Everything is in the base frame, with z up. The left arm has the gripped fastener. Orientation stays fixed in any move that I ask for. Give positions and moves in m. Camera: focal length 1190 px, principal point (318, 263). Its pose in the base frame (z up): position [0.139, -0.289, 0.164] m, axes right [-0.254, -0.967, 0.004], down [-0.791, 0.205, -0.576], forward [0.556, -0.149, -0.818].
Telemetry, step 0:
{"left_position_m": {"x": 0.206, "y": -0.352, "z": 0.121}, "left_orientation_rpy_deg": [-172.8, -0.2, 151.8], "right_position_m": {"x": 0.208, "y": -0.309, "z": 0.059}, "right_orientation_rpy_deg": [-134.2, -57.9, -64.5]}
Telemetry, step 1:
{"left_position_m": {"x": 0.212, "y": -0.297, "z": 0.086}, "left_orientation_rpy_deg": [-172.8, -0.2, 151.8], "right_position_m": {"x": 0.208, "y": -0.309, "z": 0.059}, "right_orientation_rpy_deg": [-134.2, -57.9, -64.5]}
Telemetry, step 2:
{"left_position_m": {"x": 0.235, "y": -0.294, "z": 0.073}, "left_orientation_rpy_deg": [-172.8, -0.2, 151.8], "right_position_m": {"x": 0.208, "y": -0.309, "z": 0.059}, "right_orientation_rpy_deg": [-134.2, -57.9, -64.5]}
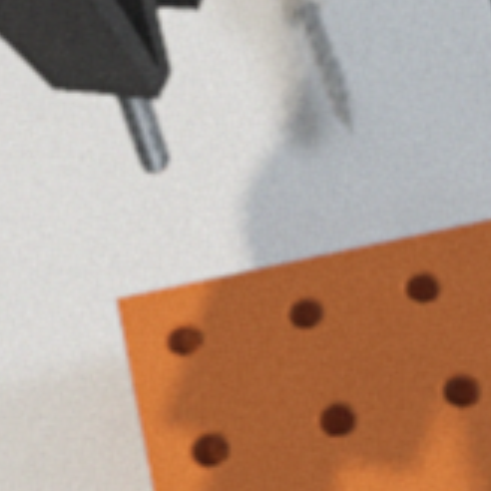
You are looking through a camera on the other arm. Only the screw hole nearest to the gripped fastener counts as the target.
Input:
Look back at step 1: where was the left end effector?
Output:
{"x": 0.212, "y": -0.297, "z": 0.086}

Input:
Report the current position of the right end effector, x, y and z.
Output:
{"x": 0.208, "y": -0.309, "z": 0.059}

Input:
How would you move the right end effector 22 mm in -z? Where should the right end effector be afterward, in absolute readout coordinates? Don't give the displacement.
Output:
{"x": 0.208, "y": -0.309, "z": 0.037}

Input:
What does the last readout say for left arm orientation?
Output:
[-172.8, -0.2, 151.8]
